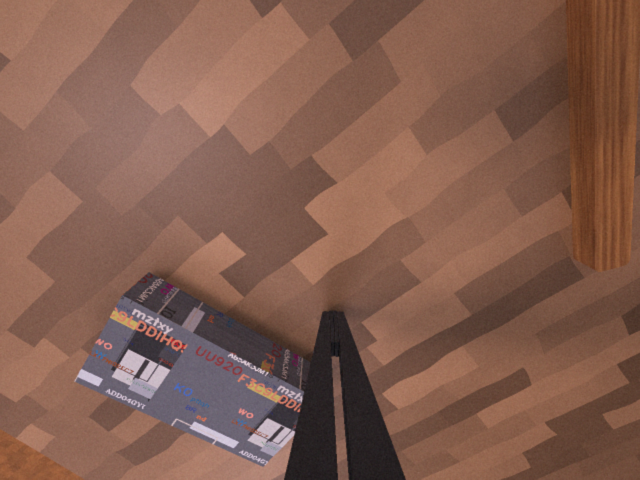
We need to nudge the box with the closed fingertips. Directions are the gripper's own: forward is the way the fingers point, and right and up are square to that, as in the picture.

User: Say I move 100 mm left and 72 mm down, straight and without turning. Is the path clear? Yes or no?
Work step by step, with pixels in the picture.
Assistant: Path of the gripper's tip: (332, 316) to (187, 400)
Height above the table: 4 mm to 4 mm
After 34 mm, a finger hits the box at (269, 374).
Answer: No

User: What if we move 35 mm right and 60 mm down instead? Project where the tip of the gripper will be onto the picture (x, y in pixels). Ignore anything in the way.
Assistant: (380, 389)
